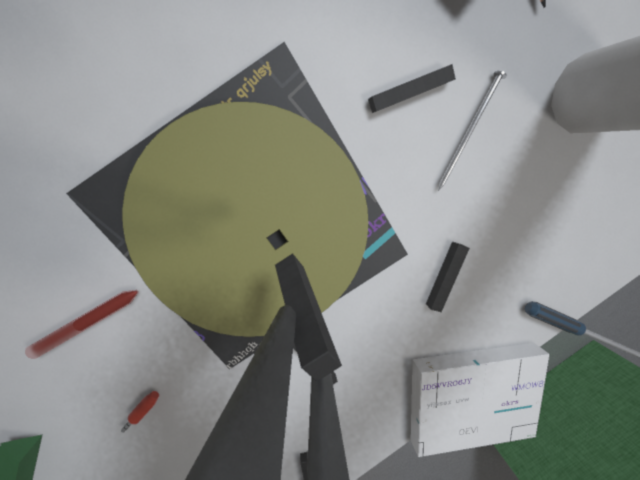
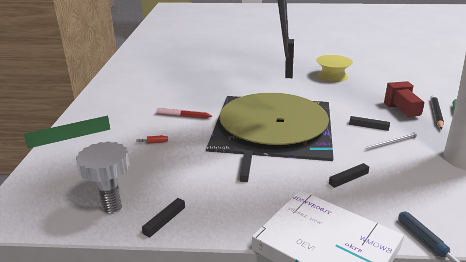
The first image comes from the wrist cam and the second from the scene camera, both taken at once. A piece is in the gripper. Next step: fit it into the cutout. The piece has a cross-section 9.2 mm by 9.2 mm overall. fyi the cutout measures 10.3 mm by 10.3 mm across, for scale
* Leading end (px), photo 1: (289,265)
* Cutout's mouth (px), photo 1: (277,239)
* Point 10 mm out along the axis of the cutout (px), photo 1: (277,244)
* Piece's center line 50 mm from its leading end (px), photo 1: (319,360)
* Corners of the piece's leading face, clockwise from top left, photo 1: (274,264), (292,252), (303,266), (286,277)
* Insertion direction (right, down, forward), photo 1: [-0.12, -0.27, 0.95]
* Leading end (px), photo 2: (288,76)
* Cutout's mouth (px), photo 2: (280,120)
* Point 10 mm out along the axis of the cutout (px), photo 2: (280,113)
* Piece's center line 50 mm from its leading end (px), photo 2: (290,43)
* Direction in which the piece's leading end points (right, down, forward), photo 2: [0.06, 0.69, 0.72]
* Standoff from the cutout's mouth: 62.5 mm
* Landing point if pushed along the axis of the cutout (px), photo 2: (286,119)
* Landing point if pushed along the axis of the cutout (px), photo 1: (286,230)
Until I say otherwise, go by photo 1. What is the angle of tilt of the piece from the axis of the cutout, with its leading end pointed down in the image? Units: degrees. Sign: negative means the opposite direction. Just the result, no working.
-14.6
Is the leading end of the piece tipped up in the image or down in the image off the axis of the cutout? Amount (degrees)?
Up, 14.6 degrees
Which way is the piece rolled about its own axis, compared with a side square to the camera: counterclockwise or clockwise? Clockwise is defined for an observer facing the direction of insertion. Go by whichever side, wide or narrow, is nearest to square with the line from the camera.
Counterclockwise
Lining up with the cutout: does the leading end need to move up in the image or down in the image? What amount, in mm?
Down, 5.9 mm
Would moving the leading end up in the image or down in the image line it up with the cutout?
Down
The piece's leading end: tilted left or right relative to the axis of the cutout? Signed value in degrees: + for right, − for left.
-8.4
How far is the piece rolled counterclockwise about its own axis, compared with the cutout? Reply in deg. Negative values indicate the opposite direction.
0.0
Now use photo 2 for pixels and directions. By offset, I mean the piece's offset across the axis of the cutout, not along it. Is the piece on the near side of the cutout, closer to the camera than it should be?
No
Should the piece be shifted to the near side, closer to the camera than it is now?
Yes
